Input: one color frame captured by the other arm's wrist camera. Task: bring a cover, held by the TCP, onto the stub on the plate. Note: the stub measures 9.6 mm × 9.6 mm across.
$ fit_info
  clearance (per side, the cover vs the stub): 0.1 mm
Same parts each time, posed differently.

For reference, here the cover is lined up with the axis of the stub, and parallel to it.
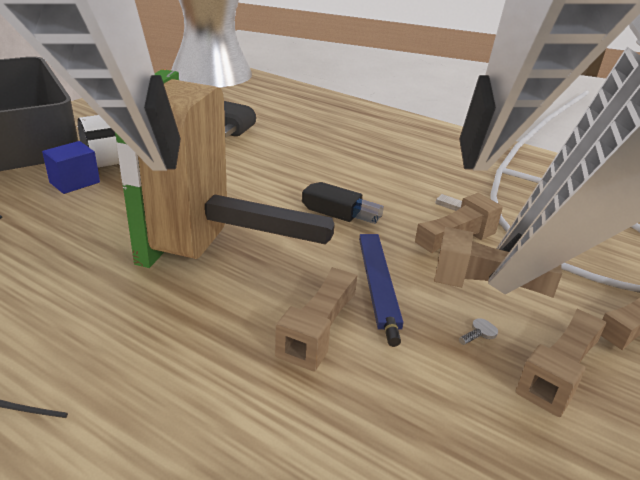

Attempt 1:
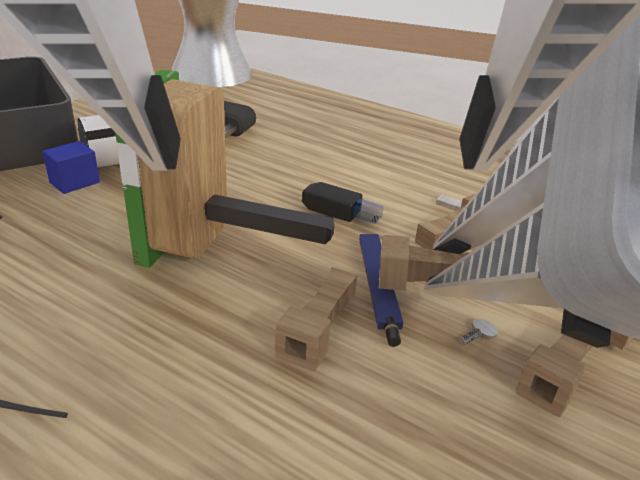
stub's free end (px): [332, 232]

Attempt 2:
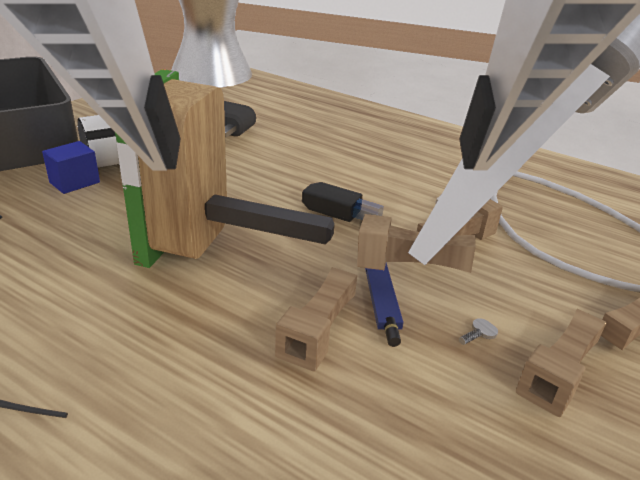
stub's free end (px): [332, 232]

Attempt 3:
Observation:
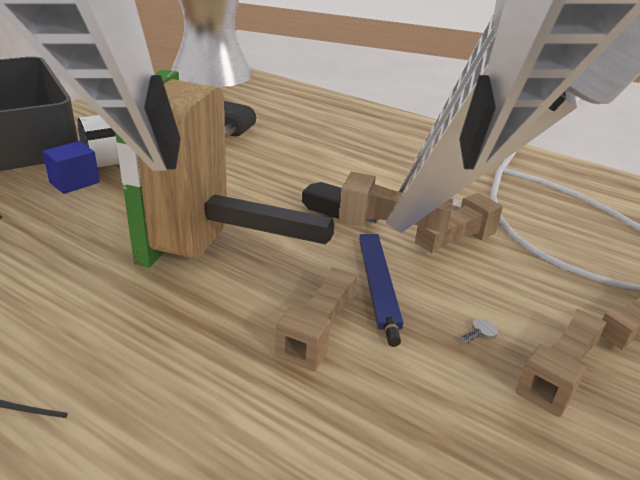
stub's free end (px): [332, 232]

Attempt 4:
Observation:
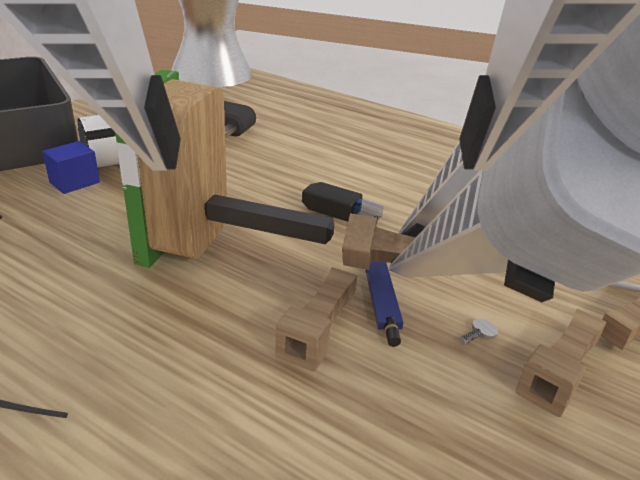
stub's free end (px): [332, 232]

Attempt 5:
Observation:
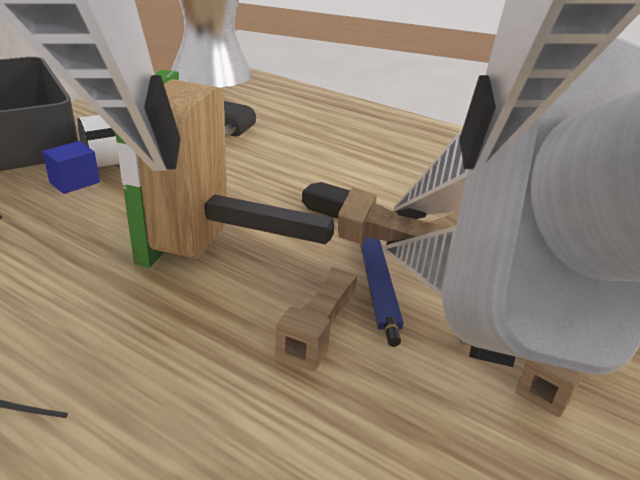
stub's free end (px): [332, 232]

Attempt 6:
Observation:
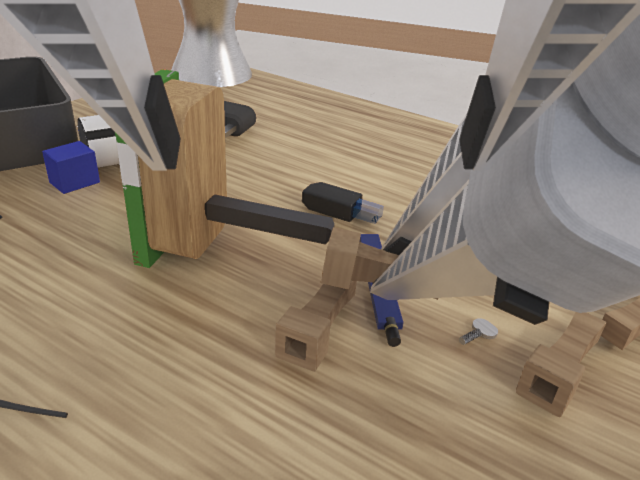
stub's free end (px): [332, 232]

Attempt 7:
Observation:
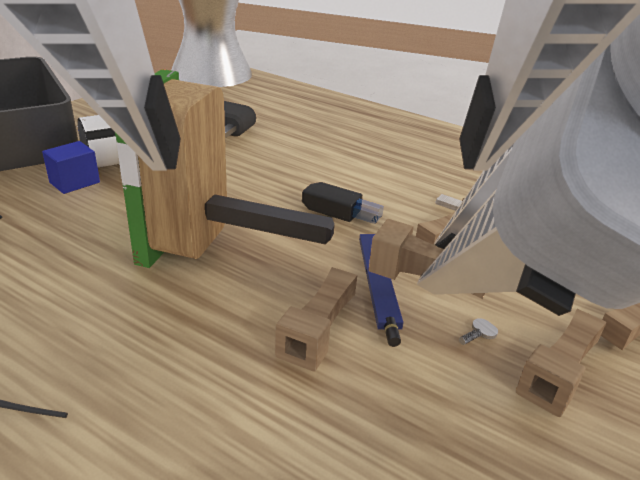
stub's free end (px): [332, 232]
